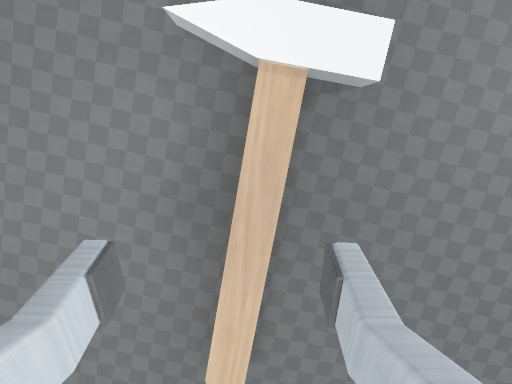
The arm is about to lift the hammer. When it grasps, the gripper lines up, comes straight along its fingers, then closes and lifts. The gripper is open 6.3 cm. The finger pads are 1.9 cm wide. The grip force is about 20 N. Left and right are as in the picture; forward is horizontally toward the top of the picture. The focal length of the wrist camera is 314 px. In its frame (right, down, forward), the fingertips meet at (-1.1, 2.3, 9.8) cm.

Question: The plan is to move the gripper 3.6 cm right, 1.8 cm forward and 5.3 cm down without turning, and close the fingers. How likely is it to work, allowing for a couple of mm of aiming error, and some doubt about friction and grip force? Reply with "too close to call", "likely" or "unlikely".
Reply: unlikely
